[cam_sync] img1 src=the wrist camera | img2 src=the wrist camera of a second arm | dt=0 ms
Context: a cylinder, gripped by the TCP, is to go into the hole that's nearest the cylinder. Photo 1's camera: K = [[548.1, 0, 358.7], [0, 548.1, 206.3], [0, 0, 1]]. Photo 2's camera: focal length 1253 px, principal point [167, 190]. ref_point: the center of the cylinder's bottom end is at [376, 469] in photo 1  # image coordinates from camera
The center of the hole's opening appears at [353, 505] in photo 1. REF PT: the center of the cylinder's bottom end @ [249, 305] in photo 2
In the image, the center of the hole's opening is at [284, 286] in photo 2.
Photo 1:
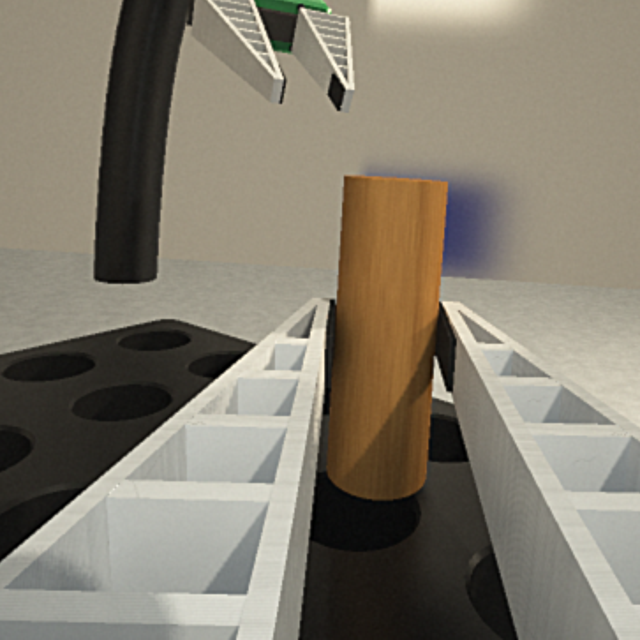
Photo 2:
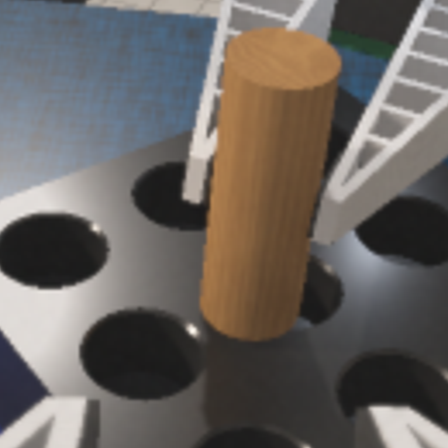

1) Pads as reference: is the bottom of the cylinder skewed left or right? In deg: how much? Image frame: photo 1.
2° left
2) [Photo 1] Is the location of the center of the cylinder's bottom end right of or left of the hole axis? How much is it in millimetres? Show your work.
Bottom at [376, 469], hole at [353, 505]
Gap along the axis ≈ 1.9 mm
Pushed straight in, it lands at [375, 477]
Its miss has a component of 20.1 px right
Scale that way ≈ 4.33 px/mm
Offset = 20.1 / 4.33 = 4.6 mm
Answer: 4.6 mm right
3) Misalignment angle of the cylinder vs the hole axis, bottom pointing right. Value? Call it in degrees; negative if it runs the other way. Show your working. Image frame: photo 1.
Bottom at [376, 469]
50 mm back along its center line: [389, 265]
If it were straight, that would be at [389, 264]
The difference has a component of 0.0 px left
At about 4.26 px/mm, that's 0.0 / 4.26 = 0.0 mm
Its top leans asin(0.0 / 50) = 0° that way
Answer: 0
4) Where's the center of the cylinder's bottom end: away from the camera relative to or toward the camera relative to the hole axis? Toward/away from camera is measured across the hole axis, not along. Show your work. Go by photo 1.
Photo 1: bottom at [376, 469], hole at [353, 505]
Photo 2: bottom at [249, 305], hole at [284, 286]
Let g be the gap along the axis, d the offset away from photo 1's camera, and s the offset to the right in photo 1
s ≈ 4.7 mm
In photo 1 it looks 7.9 mm out along the axis: 0.85 g + 0.53 d - 0.01 s = 7.9
In photo 2 it looks -5.7 mm out along the axis: 0.73 g - 0.66 d + 0.18 s = -5.7
Solving: g = 1.9 mm, d = 12.0 mm
Answer: Away
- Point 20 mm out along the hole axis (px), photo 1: [359, 416]
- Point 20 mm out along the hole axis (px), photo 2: [293, 225]
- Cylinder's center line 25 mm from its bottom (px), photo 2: [260, 225]
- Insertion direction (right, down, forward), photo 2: [-0.05, 0.78, 0.63]
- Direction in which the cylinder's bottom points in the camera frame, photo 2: [-0.06, 0.79, 0.61]
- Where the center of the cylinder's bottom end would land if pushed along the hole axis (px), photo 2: [248, 310]
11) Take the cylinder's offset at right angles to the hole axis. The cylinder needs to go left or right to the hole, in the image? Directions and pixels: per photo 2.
Right
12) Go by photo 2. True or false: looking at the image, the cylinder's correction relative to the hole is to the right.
True
